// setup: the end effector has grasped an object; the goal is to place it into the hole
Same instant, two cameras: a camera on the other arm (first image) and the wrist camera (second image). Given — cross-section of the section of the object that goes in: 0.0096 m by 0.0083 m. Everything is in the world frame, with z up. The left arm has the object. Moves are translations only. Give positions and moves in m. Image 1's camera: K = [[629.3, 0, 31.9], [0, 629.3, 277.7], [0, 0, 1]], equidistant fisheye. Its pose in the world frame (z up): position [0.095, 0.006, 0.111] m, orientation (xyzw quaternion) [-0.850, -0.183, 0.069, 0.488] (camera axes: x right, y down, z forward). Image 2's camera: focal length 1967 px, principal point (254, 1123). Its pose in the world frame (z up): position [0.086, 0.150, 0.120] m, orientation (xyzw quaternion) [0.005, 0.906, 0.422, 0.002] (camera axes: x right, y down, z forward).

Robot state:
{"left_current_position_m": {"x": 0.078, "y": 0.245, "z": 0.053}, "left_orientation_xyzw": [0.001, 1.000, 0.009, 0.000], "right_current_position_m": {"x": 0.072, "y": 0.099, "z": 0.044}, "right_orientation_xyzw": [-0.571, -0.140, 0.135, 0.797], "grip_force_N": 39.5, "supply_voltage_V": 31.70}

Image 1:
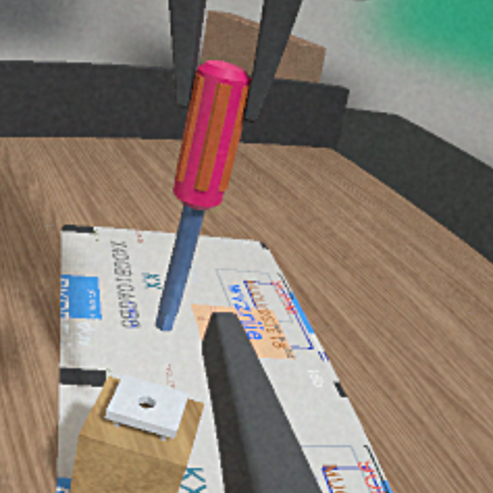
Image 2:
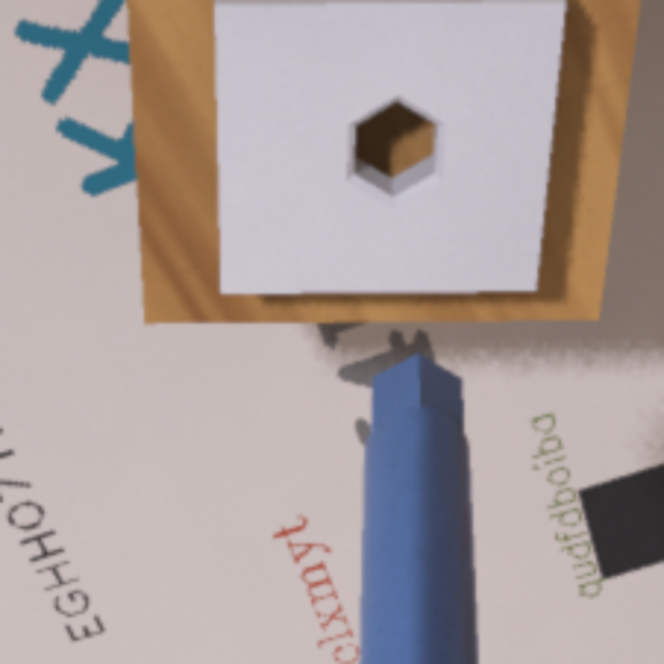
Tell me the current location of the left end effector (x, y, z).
{"x": 0.078, "y": 0.245, "z": 0.053}
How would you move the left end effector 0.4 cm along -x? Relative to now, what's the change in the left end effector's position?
{"x": -0.004, "y": 0.000, "z": 0.000}
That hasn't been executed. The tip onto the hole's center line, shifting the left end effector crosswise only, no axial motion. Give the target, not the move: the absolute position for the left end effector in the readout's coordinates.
{"x": 0.078, "y": 0.241, "z": 0.053}
